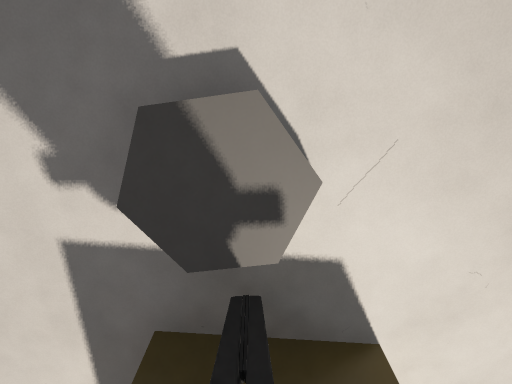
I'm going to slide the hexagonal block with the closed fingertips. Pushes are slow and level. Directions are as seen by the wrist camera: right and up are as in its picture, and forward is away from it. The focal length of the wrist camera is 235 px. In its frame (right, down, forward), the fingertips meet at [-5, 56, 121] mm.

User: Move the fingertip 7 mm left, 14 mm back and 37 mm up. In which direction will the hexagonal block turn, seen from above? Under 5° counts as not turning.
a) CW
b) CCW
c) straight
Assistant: c
